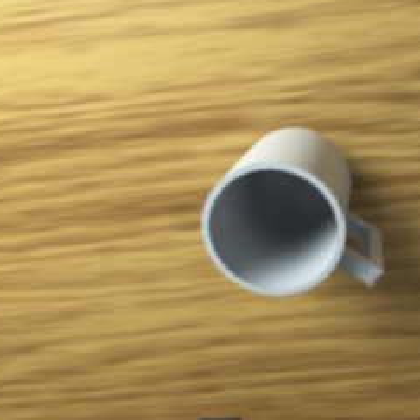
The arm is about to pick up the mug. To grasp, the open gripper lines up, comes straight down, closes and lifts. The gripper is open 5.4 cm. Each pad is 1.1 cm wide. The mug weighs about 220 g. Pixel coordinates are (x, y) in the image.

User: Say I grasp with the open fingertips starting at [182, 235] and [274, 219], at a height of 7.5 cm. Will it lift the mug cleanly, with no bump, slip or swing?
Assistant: Yes.
